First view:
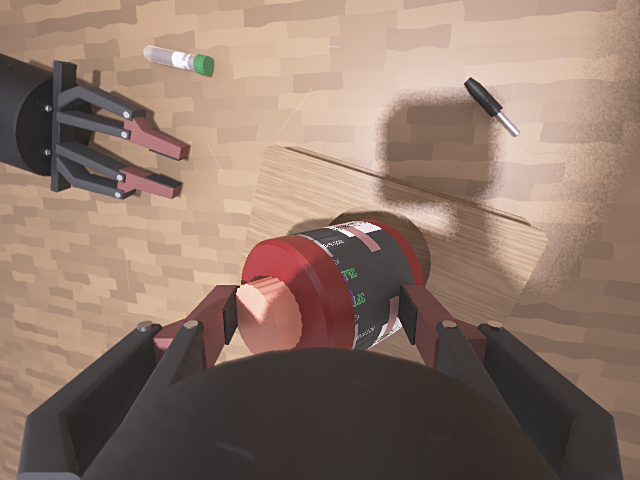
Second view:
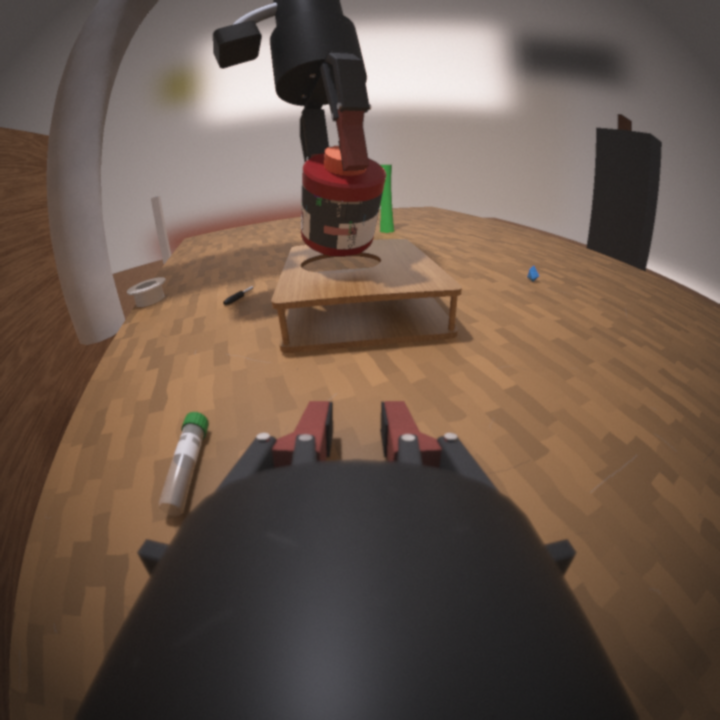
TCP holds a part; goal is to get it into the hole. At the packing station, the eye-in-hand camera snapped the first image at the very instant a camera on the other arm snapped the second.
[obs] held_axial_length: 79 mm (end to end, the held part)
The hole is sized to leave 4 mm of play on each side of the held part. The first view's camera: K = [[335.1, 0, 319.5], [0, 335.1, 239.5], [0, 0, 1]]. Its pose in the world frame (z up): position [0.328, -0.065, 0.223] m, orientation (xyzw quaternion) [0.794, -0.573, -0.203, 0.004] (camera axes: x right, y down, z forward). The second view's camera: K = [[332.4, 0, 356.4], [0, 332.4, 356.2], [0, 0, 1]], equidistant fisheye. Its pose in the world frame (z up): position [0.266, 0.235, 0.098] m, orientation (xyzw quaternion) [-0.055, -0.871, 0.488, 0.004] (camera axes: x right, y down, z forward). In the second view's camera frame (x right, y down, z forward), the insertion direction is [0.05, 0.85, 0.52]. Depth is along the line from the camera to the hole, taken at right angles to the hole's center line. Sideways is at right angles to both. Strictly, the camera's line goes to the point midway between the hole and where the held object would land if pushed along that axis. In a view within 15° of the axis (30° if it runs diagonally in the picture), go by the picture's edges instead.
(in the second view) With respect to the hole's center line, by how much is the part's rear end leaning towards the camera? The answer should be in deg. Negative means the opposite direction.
26
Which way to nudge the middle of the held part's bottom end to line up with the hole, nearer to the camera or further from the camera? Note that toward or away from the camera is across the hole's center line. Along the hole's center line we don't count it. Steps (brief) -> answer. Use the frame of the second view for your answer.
The second view: leading end at (337, 235), hole at (340, 261)
The first view: leading end at (373, 274), hole at (371, 261)
Let g be the gap along the axis, d the offset away from the second view's camera, and s the offset to the right in the second view
s ≈ -1.7 mm
In the second view it looks 23.3 mm out along the axis: 0.97 g + 0.26 d = 23.3
In the first view it looks 5.0 mm across the axis (right is positive): 0.99 d + 0.15 s = 5.0
Solving: g = 22.6 mm, d = 5.3 mm
Final answer: Nearer
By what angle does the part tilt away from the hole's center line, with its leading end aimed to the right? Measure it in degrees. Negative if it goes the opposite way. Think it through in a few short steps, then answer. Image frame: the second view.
Leading end at (337, 235)
50 mm back along its center line: (342, 185)
If it were straight, that would be at (333, 179)
The difference has a component of 8.6 px to the right
At about 1.24 px/mm, that's 8.6 / 1.24 = 6.9 mm
Its rear end leans asin(6.9 / 50) = 8° that way, so its leading end points to the left
Final answer: -8
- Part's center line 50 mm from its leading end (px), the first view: (307, 300)
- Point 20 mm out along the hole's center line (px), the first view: (365, 272)
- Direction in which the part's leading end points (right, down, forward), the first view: [0.72, -0.17, 0.67]
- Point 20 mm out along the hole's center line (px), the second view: (339, 239)
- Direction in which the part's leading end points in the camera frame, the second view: [-0.13, 0.54, 0.83]
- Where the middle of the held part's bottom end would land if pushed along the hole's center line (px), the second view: (338, 259)
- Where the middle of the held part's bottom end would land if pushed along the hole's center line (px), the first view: (380, 262)
